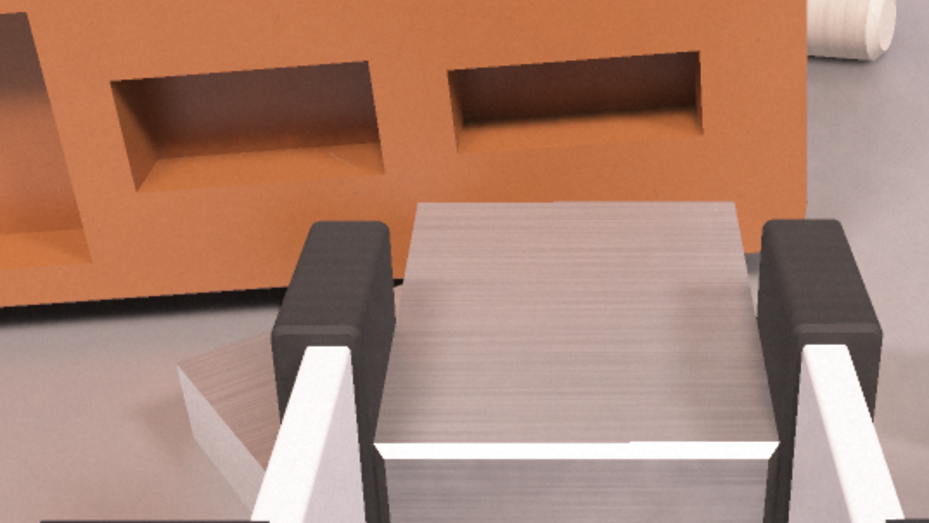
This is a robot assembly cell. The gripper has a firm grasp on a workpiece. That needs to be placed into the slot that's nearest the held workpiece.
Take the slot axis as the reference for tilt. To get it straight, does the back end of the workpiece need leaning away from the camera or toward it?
Toward the camera
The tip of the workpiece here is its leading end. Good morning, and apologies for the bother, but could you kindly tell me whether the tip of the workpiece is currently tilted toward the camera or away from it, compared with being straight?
Toward
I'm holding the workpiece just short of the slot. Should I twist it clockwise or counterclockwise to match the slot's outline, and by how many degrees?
Counterclockwise, 4 degrees.
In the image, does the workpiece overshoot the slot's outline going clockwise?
Yes.
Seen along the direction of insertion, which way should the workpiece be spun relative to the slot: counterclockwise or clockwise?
It should be spun counterclockwise.
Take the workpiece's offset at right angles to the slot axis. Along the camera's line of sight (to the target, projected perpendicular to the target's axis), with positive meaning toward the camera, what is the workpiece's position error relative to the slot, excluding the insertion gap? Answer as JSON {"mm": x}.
{"mm": 1.3}
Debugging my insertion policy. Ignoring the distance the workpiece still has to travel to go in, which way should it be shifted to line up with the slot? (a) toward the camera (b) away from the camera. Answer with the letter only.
b
